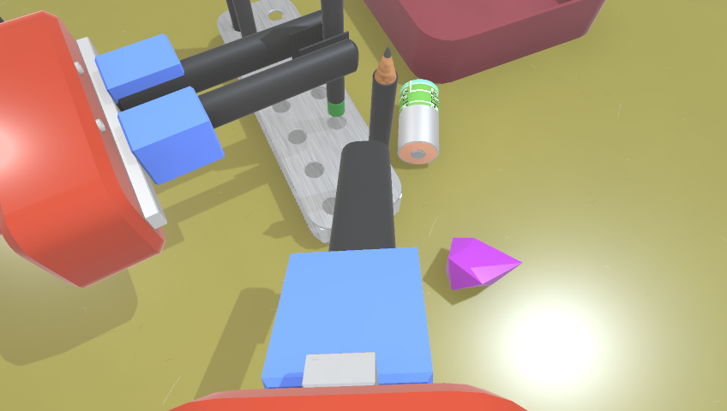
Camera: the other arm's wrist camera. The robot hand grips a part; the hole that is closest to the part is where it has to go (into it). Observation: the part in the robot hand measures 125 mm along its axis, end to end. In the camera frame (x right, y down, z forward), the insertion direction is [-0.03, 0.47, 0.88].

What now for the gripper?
It's lined up and straight, so slide it straight in.
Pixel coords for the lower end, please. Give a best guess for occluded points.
(336, 111)
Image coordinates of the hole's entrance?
(336, 121)
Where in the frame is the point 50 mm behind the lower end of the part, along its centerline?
(333, 47)
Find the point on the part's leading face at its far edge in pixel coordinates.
(336, 105)
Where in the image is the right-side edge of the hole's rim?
(345, 121)
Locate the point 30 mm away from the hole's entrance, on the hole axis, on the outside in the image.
(335, 88)
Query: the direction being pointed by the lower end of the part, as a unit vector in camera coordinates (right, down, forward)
[-0.03, 0.47, 0.88]
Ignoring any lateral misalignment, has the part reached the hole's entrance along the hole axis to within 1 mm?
No
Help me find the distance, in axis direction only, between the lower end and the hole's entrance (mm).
10 mm
